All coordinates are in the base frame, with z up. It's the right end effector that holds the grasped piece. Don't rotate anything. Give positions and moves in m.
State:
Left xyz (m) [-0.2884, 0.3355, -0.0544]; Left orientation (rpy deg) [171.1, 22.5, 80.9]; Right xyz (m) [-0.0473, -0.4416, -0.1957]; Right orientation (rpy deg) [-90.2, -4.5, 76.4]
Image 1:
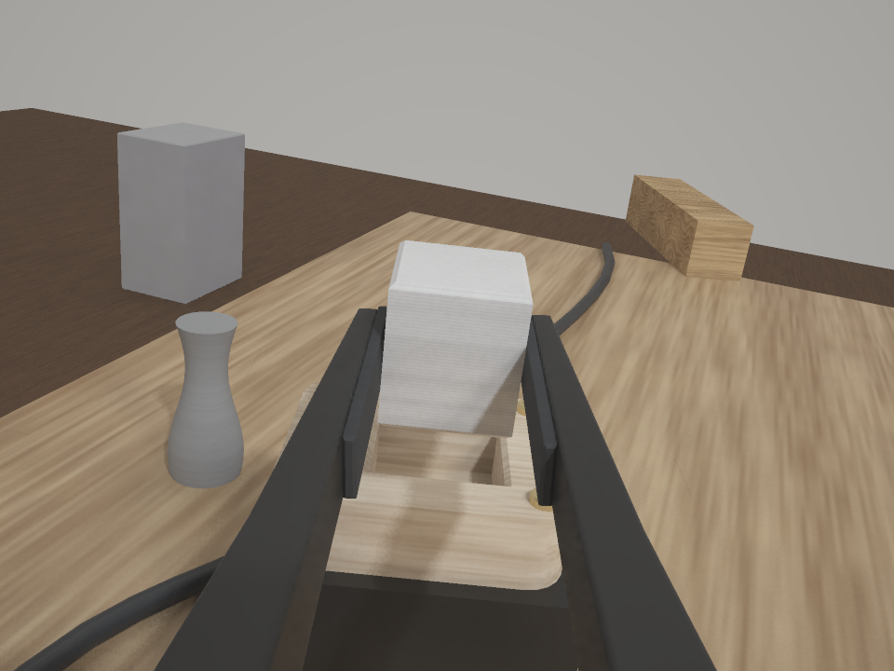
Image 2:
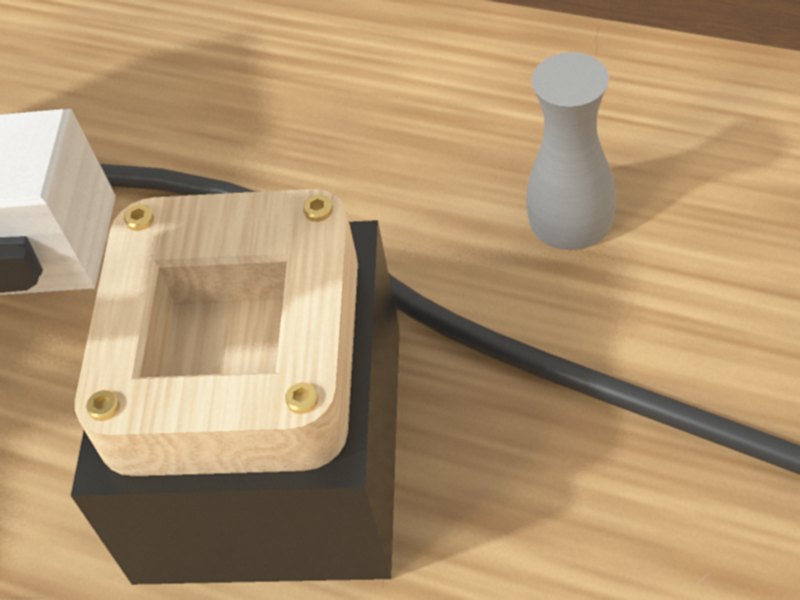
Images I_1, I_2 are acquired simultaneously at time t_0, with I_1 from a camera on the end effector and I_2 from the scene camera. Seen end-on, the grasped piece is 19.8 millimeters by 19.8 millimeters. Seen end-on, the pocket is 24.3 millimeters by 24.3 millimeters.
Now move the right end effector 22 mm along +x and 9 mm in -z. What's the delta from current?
[0.0220, 0.0000, -0.0090]
